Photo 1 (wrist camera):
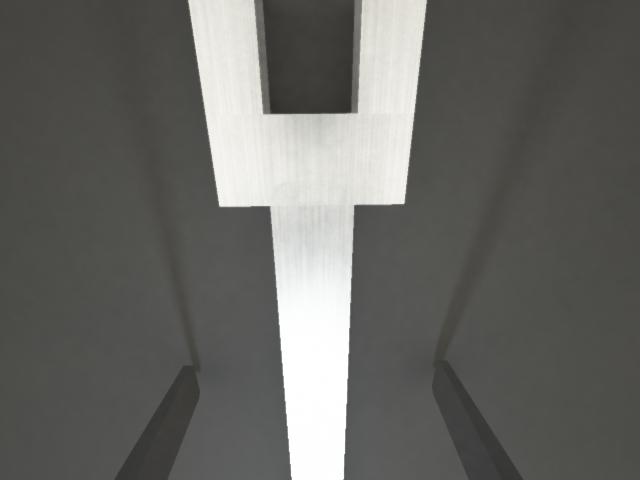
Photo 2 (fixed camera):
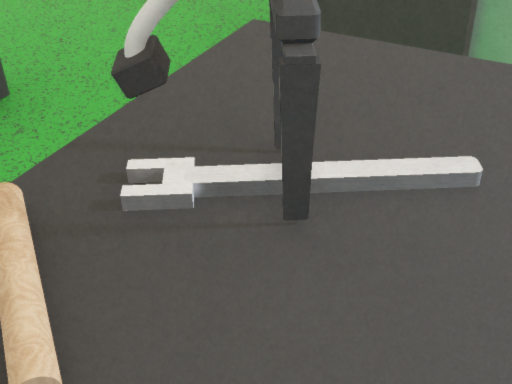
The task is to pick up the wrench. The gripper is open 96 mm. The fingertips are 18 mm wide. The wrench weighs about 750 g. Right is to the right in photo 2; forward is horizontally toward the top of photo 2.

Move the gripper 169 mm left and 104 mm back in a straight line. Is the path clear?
No.
